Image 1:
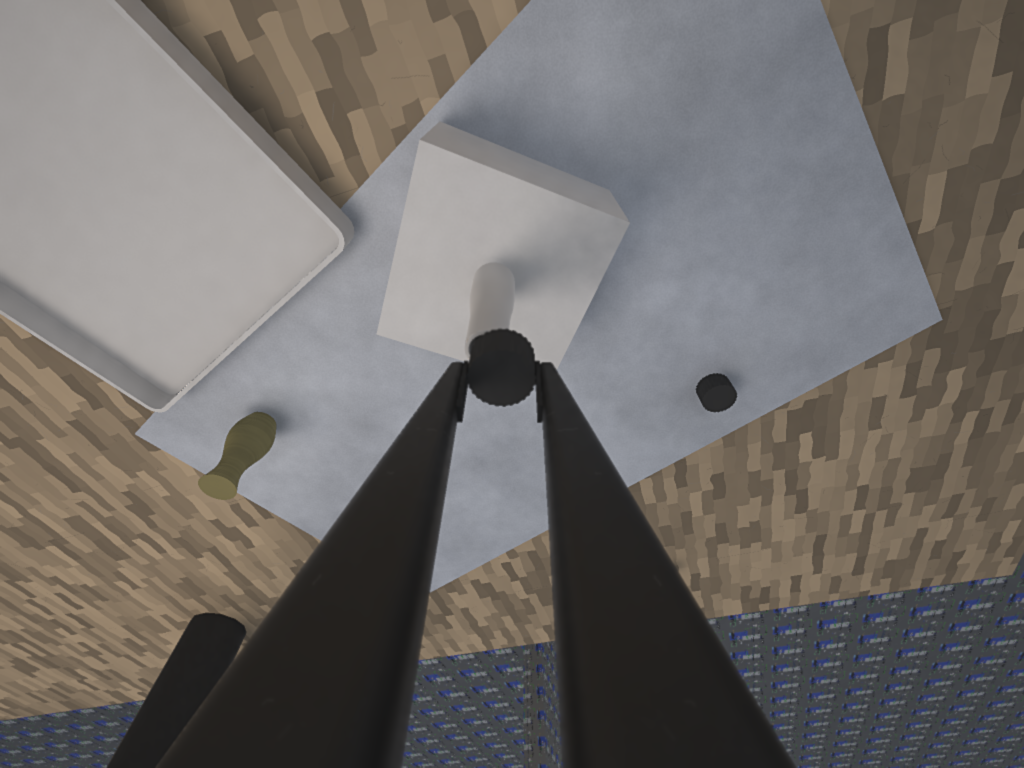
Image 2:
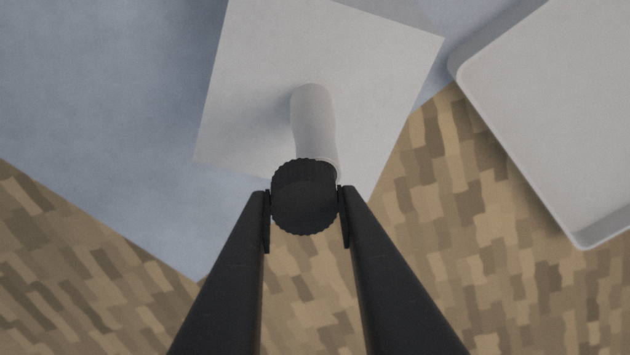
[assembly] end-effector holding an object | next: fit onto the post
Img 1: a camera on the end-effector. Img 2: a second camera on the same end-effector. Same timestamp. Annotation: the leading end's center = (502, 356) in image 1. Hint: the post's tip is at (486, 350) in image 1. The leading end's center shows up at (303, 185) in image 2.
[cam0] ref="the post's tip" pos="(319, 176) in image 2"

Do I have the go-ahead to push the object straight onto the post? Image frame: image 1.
No. Move the object 5.4 mm left and 0.7 mm away from the camera. Then slide it straight on.
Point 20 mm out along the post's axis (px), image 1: (482, 384)
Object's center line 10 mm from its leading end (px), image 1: (501, 374)
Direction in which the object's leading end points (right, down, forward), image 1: [0.00, -0.58, 0.81]
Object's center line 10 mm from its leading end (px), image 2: (304, 203)
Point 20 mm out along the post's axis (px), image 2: (323, 213)
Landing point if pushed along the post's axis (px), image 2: (302, 177)
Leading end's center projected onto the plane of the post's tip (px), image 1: (503, 349)
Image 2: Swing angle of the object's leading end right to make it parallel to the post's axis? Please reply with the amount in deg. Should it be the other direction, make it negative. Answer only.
0
